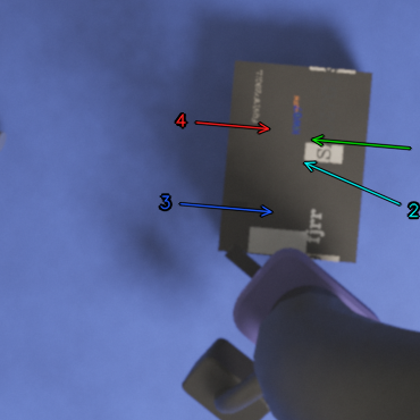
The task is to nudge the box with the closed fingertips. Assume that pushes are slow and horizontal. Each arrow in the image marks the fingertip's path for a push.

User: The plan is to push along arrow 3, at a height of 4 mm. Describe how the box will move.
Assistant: It slides, and turns counterclockwise by about 30° (seen from above).
